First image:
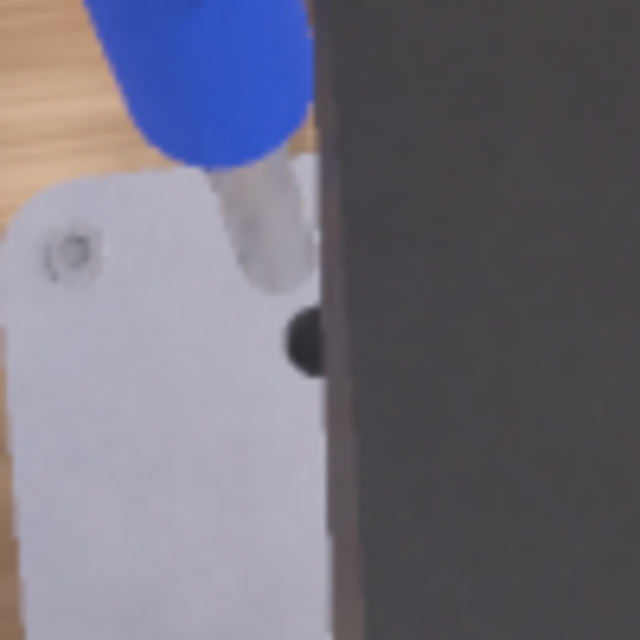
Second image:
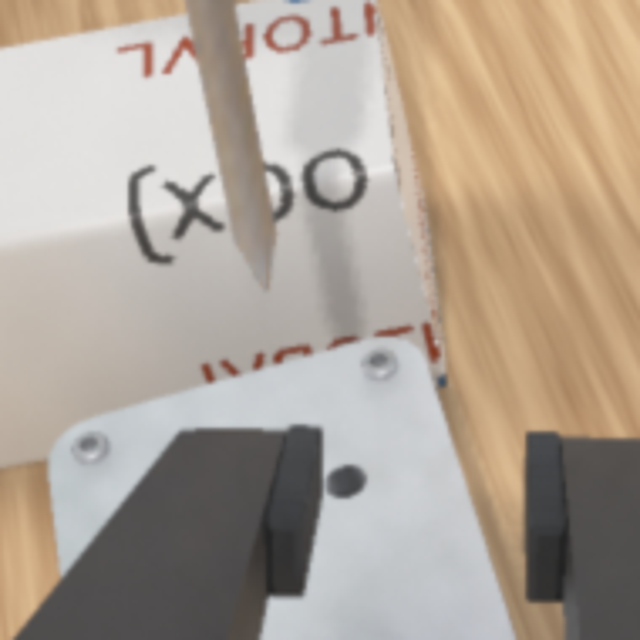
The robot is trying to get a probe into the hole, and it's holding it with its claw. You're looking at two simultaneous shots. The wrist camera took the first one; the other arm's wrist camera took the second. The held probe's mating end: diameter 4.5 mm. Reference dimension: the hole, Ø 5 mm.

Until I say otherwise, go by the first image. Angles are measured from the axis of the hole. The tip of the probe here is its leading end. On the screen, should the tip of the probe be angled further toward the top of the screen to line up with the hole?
Yes
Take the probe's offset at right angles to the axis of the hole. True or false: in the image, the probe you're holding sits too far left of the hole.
True
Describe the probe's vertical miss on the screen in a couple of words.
Too far down
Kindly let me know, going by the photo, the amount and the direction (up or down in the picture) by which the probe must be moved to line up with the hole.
Up, 2.1 mm
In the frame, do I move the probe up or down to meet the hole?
up
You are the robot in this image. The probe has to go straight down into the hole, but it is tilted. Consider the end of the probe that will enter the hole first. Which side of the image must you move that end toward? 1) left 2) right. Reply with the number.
1
